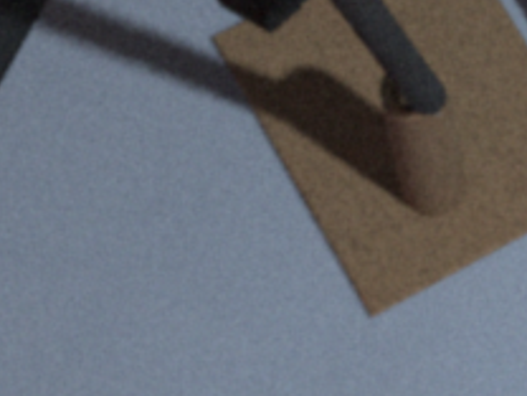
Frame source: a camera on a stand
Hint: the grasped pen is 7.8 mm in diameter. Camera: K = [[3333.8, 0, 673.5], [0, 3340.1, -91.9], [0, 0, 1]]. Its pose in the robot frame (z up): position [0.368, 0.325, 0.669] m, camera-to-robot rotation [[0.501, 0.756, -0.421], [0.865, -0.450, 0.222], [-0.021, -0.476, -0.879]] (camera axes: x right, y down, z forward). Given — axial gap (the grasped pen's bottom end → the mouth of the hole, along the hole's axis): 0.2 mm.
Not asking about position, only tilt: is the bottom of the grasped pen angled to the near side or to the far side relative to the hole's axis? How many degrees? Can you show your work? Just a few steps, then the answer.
Bottom at (439, 113)
50 mm back along its center line: (379, 31)
If it were straight, that would be at (417, 2)
The difference has a component of 18.7 px to the near side
At about 4.68 px/mm, that's 18.7 / 4.68 = 4.0 mm
Its tail end leans asin(4.0 / 50) = 5° that way, so its bottom points to the far side
Answer: Far side, 5°
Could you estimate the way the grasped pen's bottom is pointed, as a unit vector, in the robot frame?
[-0.03, 0.18, -0.98]
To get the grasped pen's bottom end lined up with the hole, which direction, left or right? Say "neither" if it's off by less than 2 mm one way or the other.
Left
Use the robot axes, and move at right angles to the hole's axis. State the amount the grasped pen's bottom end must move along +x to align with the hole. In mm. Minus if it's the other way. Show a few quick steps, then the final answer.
Move right ≈ -4.2 mm, along [0.30, 0.95, 0.00]
Move to the far side ≈ 6.6 mm, along [-0.95, 0.30, 0.00]
x: -4.2 × 0.3 + 6.6 × -0.95 = -7.5 mm
Answer: -7.5
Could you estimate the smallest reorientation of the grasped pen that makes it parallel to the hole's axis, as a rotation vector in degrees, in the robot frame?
[-10, -2, 0]
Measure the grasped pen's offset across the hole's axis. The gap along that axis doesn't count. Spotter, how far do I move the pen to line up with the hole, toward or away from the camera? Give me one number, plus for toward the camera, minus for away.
-6.6 mm
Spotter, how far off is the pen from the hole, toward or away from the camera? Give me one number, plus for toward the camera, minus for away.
+6.6 mm
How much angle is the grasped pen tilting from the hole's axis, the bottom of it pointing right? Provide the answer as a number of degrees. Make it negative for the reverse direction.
9
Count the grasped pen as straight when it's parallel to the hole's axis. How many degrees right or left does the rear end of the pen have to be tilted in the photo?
9° right.
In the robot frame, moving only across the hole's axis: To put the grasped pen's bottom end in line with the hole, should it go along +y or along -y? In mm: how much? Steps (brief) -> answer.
Move right ≈ -4.2 mm, along [0.30, 0.95, 0.00]
Move to the far side ≈ 6.6 mm, along [-0.95, 0.30, 0.00]
y: -4.2 × 0.95 + 6.6 × 0.3 = -2.0 mm
Answer: -y, 2.0 mm
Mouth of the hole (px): (413, 89)
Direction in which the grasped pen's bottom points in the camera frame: [0.16, 0.37, 0.92]
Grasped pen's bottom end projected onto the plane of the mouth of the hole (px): (439, 113)
